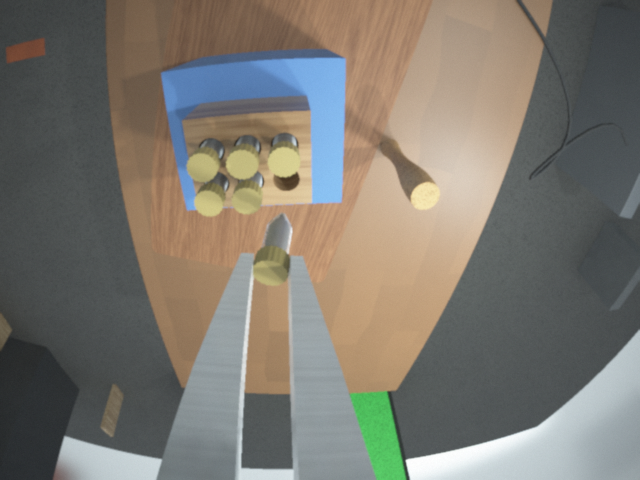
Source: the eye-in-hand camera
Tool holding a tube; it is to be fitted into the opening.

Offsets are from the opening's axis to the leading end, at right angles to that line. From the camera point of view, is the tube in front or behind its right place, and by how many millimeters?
Behind, 9.8 mm
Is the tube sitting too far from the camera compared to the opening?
Yes
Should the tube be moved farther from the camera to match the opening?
No
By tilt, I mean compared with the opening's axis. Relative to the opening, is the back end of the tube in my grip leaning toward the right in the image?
No
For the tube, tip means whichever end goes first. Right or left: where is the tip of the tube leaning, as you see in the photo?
right
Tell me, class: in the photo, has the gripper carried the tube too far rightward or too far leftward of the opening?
It has carried it too far leftward.
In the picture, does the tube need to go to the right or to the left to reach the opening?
It needs to go to the right.
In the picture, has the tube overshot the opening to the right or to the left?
It has overshot to the left.
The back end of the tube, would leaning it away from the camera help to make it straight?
No
